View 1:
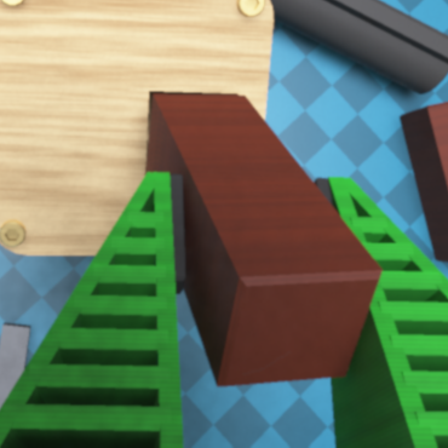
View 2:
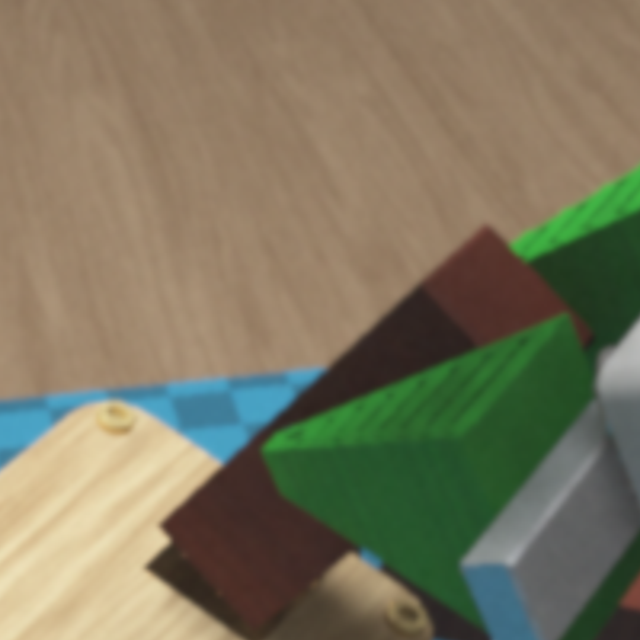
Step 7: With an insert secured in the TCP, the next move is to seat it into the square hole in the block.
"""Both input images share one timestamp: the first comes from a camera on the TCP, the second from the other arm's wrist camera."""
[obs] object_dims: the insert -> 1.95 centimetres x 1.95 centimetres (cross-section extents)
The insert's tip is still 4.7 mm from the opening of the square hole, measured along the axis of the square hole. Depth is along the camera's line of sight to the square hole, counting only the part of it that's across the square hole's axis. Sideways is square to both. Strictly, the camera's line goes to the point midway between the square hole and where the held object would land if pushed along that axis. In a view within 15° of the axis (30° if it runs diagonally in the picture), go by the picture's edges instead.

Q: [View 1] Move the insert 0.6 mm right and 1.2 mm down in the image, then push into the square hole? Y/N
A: No. Swing the insert's back end 4° left and 17° up in the image, pivoting on its tip. Then make that move, and slide it straight in.
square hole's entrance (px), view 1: (191, 136)
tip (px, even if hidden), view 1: (192, 134)
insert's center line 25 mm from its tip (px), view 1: (226, 198)
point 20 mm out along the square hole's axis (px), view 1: (210, 155)
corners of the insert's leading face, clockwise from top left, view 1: (155, 96), (239, 96), (226, 170), (147, 171)
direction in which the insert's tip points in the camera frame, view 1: [-0.17, -0.49, 0.86]
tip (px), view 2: (235, 547)
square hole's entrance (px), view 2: (234, 571)
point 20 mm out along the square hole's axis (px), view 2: (279, 477)
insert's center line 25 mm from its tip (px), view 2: (344, 454)
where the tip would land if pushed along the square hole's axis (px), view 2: (225, 568)
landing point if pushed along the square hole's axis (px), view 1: (188, 131)

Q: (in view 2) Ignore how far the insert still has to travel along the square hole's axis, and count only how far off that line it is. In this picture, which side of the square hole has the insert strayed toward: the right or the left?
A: It has strayed toward the left.

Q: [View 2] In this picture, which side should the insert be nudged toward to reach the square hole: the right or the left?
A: It should be nudged toward the right.
